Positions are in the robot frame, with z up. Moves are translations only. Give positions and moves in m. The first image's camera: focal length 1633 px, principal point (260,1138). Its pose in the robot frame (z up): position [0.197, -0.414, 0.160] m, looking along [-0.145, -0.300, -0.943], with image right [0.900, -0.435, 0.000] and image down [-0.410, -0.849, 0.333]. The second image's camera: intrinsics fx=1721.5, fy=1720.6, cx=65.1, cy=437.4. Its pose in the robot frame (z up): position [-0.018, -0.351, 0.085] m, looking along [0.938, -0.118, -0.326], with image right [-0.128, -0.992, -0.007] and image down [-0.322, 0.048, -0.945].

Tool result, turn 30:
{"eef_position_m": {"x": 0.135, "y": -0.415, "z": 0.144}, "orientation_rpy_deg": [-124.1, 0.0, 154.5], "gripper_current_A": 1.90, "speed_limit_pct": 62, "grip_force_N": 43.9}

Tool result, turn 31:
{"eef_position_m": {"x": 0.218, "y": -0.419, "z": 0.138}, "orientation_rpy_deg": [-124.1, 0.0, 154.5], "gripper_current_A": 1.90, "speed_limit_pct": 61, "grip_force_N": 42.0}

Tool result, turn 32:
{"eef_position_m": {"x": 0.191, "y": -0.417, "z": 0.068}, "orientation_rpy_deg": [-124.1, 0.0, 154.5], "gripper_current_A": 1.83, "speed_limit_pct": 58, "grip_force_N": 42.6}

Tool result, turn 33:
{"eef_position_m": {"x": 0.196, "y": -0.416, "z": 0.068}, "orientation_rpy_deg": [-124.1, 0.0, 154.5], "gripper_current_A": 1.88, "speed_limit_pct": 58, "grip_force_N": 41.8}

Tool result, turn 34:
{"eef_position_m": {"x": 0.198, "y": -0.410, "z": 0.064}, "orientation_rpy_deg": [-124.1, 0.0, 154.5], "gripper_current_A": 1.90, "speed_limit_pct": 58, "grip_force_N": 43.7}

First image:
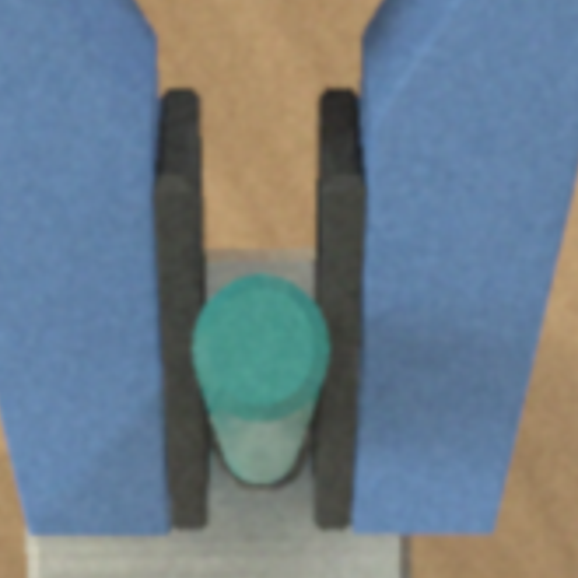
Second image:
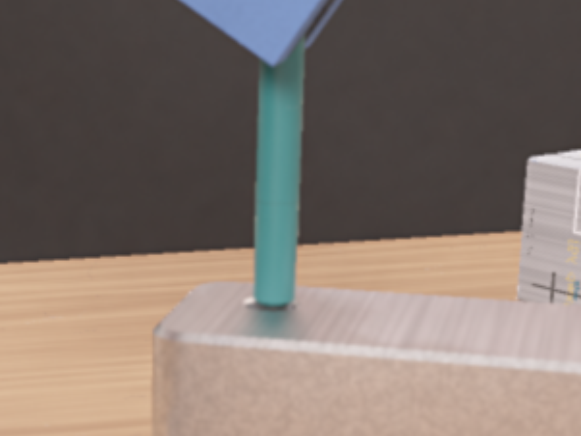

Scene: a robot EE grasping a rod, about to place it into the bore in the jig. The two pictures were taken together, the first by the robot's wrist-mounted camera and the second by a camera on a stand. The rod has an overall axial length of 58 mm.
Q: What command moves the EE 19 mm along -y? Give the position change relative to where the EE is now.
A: {"x": 0.000, "y": -0.019, "z": 0.000}
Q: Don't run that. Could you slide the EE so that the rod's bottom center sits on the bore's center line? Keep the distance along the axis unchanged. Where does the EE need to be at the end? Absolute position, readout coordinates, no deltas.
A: {"x": 0.198, "y": -0.410, "z": 0.064}
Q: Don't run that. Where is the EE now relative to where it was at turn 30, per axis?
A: {"x": 0.063, "y": 0.005, "z": -0.080}
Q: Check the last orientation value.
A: [-124.1, 0.0, 154.5]
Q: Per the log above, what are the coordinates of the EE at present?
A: {"x": 0.198, "y": -0.410, "z": 0.064}
